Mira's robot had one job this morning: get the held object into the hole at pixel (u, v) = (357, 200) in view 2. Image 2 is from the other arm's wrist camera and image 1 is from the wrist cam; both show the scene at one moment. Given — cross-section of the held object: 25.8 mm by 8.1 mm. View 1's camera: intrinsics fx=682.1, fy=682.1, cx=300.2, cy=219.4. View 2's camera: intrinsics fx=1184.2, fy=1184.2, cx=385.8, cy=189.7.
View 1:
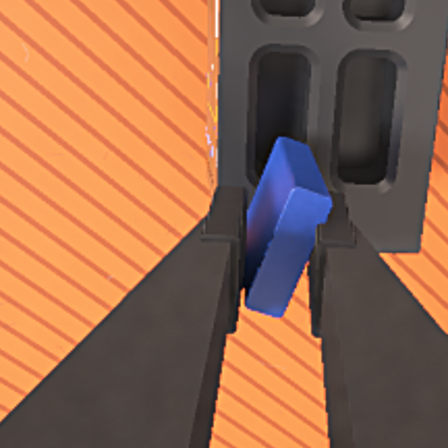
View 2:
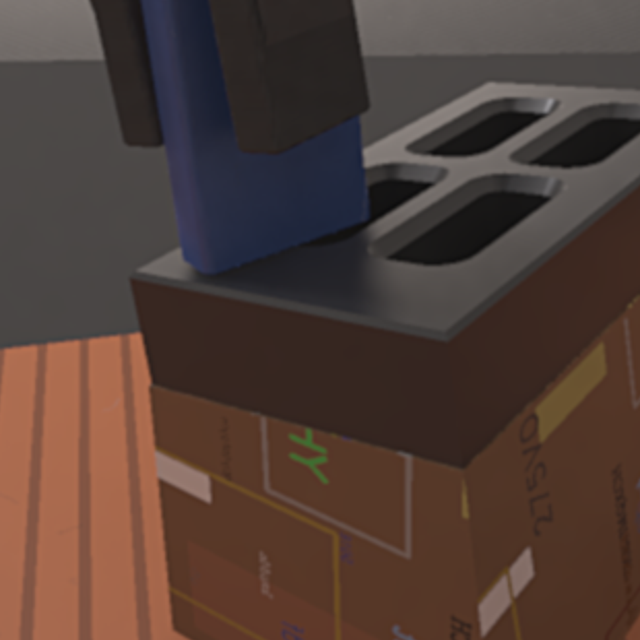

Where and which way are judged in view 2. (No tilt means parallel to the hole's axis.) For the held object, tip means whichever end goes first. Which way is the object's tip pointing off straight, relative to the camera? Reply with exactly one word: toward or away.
away
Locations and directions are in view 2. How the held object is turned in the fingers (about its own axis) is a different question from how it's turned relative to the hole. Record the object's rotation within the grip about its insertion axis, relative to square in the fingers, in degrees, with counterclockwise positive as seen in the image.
-19.0°
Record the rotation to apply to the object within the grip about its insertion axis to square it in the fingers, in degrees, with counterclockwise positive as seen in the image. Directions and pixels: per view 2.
+19.0°
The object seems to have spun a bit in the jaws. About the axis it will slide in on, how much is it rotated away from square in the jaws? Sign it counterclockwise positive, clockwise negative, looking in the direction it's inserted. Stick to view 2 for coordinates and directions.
-19.0°
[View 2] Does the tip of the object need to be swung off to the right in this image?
Yes.
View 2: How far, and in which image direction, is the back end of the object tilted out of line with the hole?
1.9° to the right
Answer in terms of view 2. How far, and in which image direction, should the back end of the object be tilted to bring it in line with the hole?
1.9° to the left
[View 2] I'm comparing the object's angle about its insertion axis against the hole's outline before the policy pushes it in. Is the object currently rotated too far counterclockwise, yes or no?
No.
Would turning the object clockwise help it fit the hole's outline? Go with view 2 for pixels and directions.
No.
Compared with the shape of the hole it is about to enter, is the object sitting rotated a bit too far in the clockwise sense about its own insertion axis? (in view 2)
Yes
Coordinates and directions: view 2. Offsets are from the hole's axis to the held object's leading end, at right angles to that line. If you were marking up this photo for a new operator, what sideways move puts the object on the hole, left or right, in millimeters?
Right, 11.5 mm
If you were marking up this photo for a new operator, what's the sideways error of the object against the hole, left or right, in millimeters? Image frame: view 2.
Left, 11.5 mm
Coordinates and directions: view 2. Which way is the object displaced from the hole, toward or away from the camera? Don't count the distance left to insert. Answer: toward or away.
toward
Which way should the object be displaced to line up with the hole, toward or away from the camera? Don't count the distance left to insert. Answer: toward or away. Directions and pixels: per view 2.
away
